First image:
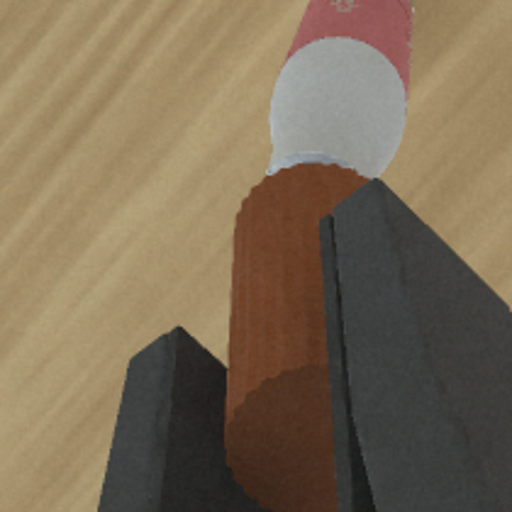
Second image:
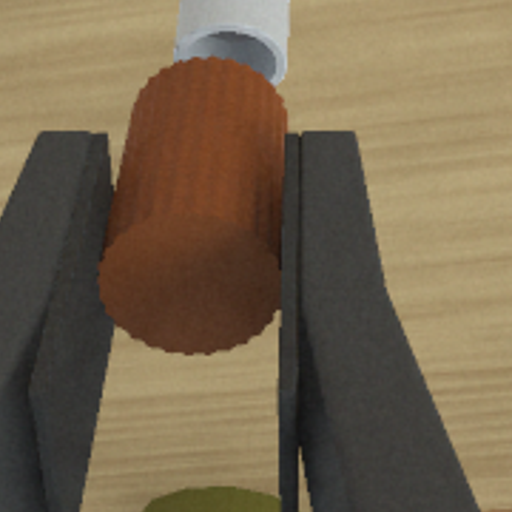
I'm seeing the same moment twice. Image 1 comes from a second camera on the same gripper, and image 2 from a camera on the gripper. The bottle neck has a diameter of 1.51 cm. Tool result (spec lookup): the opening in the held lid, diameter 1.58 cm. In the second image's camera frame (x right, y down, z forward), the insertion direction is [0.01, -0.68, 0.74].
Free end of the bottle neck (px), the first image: (314, 207)
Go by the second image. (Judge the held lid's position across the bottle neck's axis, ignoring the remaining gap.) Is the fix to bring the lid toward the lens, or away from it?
Toward the lens, 1 mm.
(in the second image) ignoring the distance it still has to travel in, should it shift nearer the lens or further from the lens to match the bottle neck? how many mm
nearer the lens, 1 mm
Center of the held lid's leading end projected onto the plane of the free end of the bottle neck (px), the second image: (215, 67)
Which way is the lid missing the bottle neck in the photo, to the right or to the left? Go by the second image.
It's missing it to the left.
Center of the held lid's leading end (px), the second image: (210, 122)
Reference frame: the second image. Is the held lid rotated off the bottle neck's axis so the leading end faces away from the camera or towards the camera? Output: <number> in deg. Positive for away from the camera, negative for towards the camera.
14.4
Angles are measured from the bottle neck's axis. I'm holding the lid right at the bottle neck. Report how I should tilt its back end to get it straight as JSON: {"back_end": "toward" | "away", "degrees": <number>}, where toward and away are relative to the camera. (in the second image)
{"back_end": "away", "degrees": 14.4}
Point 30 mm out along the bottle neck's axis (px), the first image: (281, 345)
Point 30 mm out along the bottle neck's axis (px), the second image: (215, 256)
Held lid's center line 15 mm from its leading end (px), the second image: (201, 197)
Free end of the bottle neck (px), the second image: (230, 64)
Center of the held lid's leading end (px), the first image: (314, 231)
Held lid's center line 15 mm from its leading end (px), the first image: (320, 326)
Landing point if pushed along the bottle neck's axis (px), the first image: (323, 195)
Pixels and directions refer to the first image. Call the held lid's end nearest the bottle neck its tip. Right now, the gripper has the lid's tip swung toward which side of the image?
Left
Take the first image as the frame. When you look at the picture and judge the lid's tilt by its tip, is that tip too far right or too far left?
The tip is too far left.
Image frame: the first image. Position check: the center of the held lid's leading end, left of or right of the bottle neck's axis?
Right
